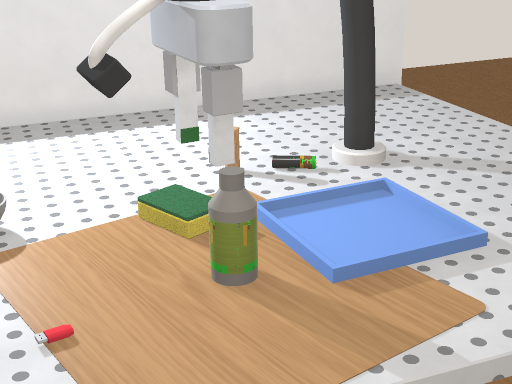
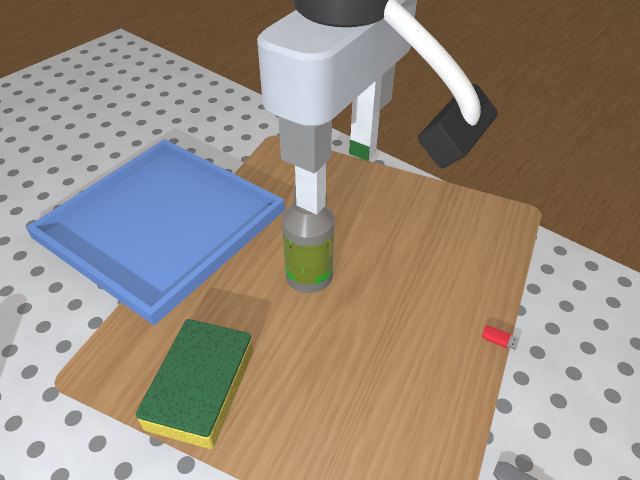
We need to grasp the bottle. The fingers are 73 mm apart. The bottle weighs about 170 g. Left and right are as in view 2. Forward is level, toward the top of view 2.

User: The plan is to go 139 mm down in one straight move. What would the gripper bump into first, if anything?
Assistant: The bottle
